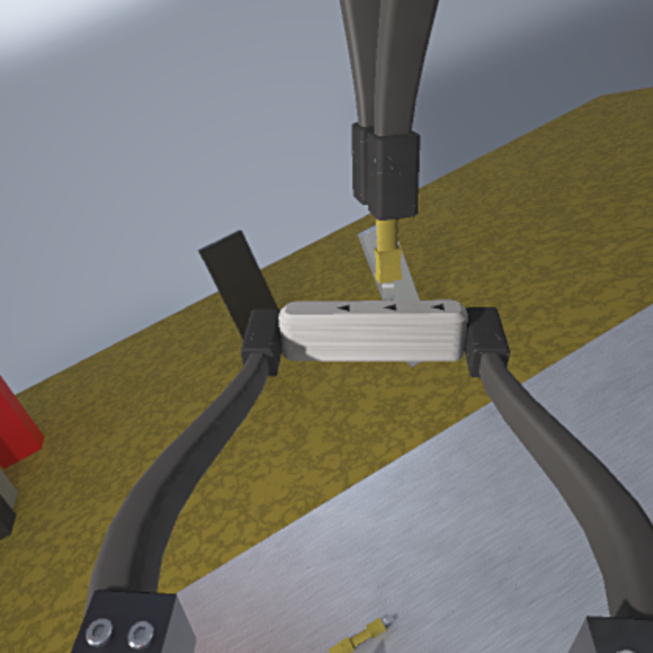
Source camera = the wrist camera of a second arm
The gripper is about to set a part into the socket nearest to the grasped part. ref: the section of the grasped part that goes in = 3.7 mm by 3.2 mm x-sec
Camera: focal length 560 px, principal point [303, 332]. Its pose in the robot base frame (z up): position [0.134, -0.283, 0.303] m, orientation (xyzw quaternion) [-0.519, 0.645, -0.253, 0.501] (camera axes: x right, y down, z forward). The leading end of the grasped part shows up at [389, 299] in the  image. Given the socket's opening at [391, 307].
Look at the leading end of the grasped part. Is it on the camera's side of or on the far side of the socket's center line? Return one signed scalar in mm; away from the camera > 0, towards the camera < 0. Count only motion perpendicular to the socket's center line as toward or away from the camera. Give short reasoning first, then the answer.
Leading end at [389, 299], socket at [391, 307]
Gap along the axis ≈ 1.3 mm
Pushed straight in, it lands at [389, 302]
Its miss has a component of 4.7 px away from the camera
Scale that way ≈ 1.47 px/mm
Offset = 4.7 / 1.47 = 3.2 mm
Answer: +3.2
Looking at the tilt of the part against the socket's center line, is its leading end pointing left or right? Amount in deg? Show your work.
Leading end at [389, 299]
20 mm back along its center line: [387, 240]
If it were straight, that would be at [390, 239]
The difference has a component of 2.3 px left
At about 3.36 px/mm, that's 2.3 / 3.36 = 0.7 mm
Its back end leans asin(0.7 / 20) = 2° that way, so its leading end points right
Answer: Right, 2°
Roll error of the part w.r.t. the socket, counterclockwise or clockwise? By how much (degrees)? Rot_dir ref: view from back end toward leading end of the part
Can't tell exactly from this view: probably between 11° clockwise and 51° counterclockwise. I'd look again from closer, or from another side.
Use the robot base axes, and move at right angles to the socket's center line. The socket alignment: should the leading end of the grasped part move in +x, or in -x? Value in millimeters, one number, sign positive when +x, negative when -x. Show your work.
Move right ≈ 0.9 mm, along [-0.10, -0.94, -0.34]
Move away from the camera ≈ -3.2 mm, along [0.99, -0.13, 0.06]
x: 0.9 × -0.1 + -3.2 × 0.99 = -3.3 mm
Answer: -3.3
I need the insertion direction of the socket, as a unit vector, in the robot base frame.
[0.10, 0.33, -0.94]
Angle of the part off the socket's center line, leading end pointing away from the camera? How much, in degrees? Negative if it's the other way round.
+1
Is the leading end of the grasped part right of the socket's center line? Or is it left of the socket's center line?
Left
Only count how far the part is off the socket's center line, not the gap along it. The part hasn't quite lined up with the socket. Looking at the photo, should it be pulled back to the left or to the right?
It should be pulled back to the right.
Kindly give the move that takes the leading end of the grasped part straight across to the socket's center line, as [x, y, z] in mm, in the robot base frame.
[-3.2, -0.4, -0.5]
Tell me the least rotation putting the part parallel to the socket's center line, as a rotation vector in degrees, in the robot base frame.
[2, 1, 0]
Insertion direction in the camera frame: [0.06, 0.86, 0.51]
